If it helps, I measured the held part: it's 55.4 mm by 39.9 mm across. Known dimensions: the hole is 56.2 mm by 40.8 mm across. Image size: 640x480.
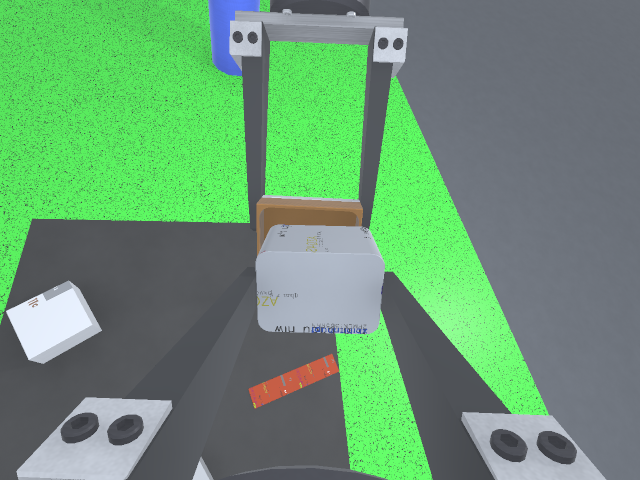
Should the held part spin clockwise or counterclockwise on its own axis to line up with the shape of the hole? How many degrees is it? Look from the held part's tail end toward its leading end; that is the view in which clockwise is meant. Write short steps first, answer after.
Across its leading end, its midline runs from (268, 259) to (369, 261)
Matched to the hole, that would run from (268, 257) to (369, 262)
So it's rolled about 1° counterclockwise
Answer: clockwise, 1 deg
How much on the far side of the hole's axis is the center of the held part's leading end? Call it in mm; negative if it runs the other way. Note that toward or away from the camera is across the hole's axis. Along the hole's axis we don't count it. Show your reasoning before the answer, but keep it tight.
Leading end at (319, 260), hole at (308, 243)
Gap along the axis ≈ 12.2 mm
Pushed straight in, it lands at (319, 252)
Its miss has a component of 7.4 px to the far side
Scale that way ≈ 1.62 px/mm
Offset = 7.4 / 1.62 = 4.6 mm
Answer: 4.6
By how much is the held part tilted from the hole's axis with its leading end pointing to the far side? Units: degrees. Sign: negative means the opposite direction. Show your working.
If it were straight, the held part would be seen about 23° from end-on
It's seen about 23° from end-on
Its tail end leans 23 - 23 = 0°
Answer: 0
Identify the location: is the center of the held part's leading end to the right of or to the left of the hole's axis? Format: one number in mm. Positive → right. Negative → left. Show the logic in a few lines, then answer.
Leading end at (319, 260), hole at (308, 243)
Gap along the axis ≈ 12.2 mm
Pushed straight in, it lands at (319, 252)
Its miss has a component of 12.2 px right
Scale that way ≈ 1.73 px/mm
Offset = 12.2 / 1.73 = 7.1 mm
Answer: 7.1
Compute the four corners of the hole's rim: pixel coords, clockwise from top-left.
(259, 206), (360, 212), (353, 278), (259, 273)
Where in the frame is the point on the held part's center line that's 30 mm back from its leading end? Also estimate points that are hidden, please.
(319, 285)
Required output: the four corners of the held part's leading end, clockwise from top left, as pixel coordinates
(267, 224), (372, 226), (367, 294), (269, 291)
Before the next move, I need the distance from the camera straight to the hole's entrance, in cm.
19.9 cm
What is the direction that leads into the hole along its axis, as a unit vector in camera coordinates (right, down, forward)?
[0.03, -0.35, 0.94]
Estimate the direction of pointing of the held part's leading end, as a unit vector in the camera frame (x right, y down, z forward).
[0.02, -0.35, 0.94]
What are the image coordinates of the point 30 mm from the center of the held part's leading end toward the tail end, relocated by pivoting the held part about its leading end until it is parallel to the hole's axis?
(318, 285)
